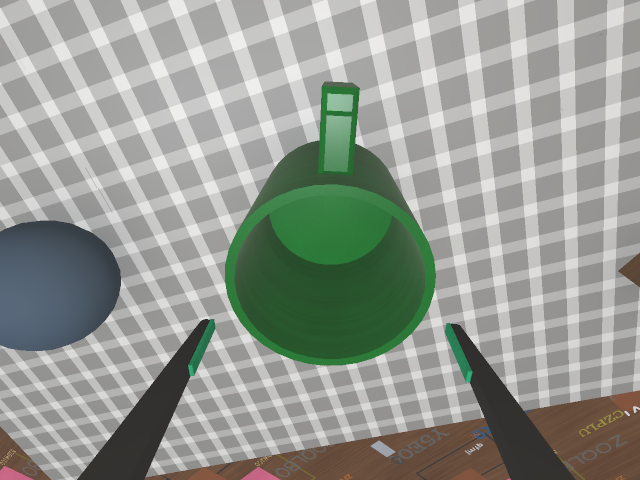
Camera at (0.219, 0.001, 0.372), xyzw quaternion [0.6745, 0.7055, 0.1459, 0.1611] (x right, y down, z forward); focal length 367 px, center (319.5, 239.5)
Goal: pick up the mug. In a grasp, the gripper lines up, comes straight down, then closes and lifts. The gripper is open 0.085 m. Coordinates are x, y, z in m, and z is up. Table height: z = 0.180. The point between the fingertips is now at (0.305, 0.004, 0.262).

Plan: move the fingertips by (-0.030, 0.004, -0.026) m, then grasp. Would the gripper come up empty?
No.

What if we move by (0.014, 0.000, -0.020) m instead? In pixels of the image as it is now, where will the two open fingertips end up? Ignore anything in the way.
(230, 319) and (426, 323)
